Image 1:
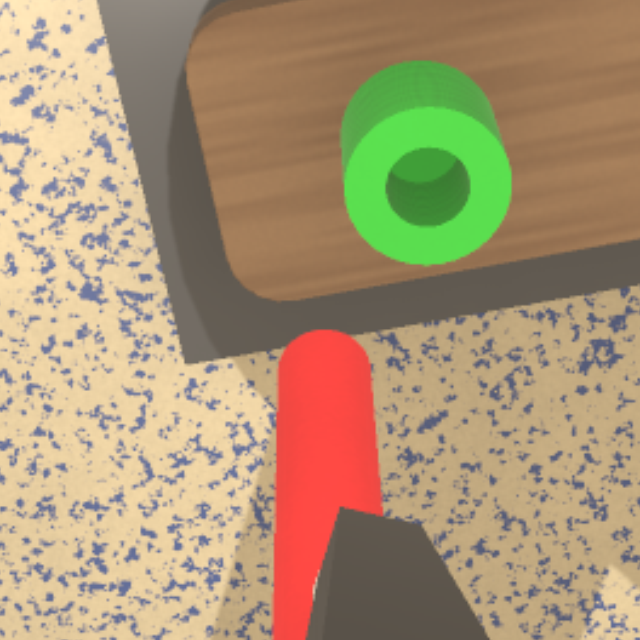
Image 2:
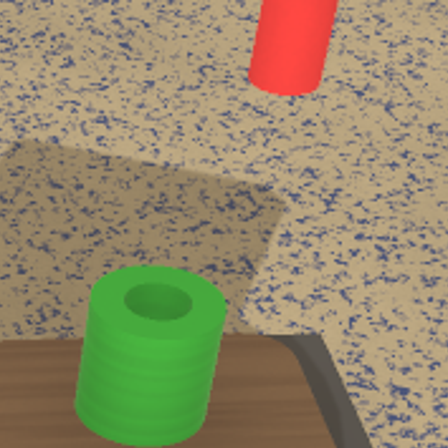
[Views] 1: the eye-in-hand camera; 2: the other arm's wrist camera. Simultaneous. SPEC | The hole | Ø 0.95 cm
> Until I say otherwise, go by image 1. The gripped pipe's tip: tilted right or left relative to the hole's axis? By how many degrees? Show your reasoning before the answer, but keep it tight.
Tip at [324, 372]
20 mm back along its center line: [327, 469]
If it were straight, that would be at [327, 468]
The difference has a component of 0.1 px left
At about 11.15 px/mm, that's 0.1 / 11.15 = 0.0 mm
Its tail end leans asin(0.0 / 20) = 0° that way
Answer: 0°
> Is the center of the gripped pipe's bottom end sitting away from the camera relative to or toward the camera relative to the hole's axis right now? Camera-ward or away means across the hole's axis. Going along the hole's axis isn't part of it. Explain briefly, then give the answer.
Image 1: tip at [324, 372], hole at [428, 187]
Image 2: tip at [283, 78], hole at [158, 301]
Let g be the gap along the axis, d the offset away from image 1's camera, and s the offset to the right in image 1
s ≈ -12.8 mm
In image 1 it looks 16.0 mm out along the axis: 0.35 g + 0.93 d + 0.08 s = 16.0
In image 2 it looks 30.2 mm out along the axis: 0.85 g + 0.52 d - 0.11 s = 30.2
Solving: g = 29.5 mm, d = 7.2 mm
Answer: away
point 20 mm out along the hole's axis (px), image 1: [440, 254]
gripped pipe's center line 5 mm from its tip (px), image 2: [291, 42]
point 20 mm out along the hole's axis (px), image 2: [180, 171]
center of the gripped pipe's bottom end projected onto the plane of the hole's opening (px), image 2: [243, 274]
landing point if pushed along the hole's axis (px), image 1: [320, 259]
